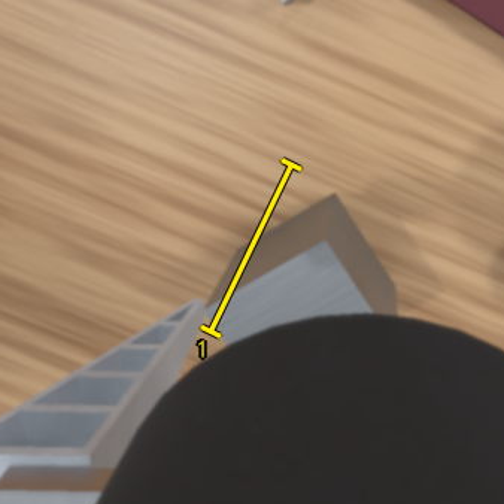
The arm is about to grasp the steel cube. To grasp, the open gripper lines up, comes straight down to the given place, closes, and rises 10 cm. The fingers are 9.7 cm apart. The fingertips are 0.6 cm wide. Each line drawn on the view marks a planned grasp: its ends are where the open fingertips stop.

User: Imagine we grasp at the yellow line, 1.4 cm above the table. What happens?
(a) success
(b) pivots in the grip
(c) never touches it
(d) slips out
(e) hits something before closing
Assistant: d
